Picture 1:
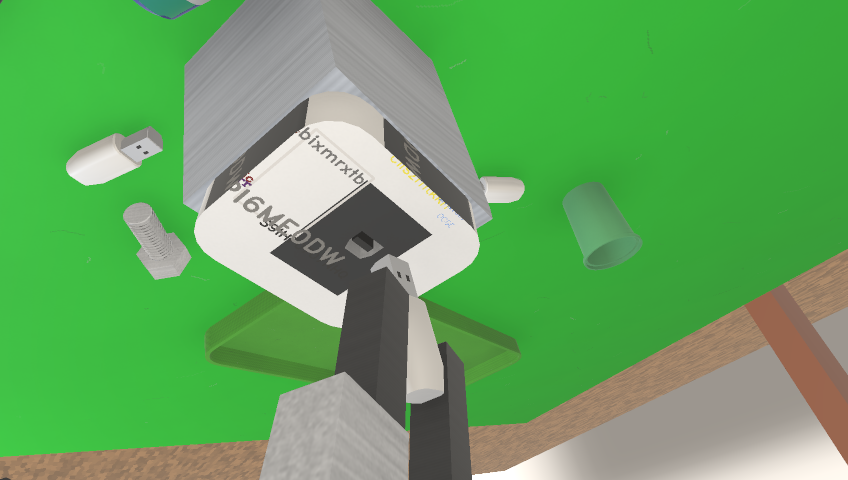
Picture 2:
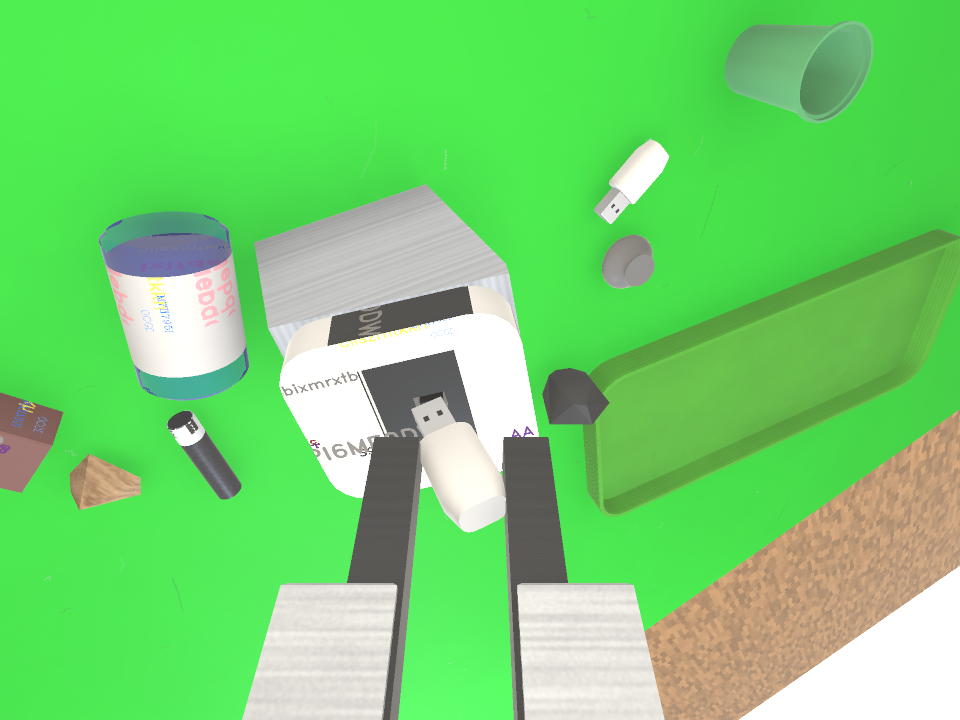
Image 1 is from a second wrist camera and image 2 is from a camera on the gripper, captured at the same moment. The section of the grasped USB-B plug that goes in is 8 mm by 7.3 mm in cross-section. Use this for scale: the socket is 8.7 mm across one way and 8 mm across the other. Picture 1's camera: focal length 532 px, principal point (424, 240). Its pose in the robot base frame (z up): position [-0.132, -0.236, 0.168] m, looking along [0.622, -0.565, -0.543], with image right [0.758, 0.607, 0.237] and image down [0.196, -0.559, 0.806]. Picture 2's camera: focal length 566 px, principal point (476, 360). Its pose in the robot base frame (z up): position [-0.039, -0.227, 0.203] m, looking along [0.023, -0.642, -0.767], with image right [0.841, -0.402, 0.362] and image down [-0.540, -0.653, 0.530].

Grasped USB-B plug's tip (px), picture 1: (387, 264)
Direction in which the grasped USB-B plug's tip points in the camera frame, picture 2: [-0.38, -0.52, 0.76]
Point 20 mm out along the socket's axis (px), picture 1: (361, 302)
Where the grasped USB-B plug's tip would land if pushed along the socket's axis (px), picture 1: (386, 232)
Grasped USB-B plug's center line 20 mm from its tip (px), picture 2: (457, 465)
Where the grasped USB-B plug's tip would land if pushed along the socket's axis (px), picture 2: (427, 382)
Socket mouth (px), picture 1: (362, 246)
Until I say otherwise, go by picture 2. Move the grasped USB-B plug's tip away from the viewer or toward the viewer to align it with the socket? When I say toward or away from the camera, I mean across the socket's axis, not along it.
Away
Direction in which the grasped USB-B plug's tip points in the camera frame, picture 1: [-0.25, -0.81, 0.53]
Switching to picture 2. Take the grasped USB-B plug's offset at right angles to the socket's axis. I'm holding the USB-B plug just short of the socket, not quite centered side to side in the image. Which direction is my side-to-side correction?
Rightward.
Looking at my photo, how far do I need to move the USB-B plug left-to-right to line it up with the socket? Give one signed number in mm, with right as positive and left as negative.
+0.9 mm
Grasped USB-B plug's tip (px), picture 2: (429, 412)
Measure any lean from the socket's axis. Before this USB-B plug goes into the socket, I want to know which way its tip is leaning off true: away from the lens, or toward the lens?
Away from the lens
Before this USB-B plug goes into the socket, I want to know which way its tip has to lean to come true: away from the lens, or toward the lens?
Toward the lens
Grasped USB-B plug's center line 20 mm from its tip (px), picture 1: (405, 334)
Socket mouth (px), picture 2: (432, 405)
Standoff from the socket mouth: 11.9 mm
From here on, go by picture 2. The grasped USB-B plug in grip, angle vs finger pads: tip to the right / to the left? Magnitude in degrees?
22.4° left
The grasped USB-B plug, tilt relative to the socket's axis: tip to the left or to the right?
Left
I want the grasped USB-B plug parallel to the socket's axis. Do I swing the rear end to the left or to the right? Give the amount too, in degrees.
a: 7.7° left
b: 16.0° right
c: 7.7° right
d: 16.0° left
d
